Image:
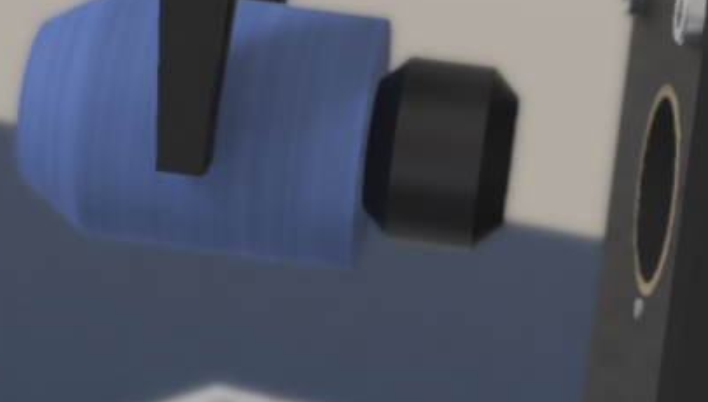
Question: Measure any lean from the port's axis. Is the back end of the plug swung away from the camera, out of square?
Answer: Yes
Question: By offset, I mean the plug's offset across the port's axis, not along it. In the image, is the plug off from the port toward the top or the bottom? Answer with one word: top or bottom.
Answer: top
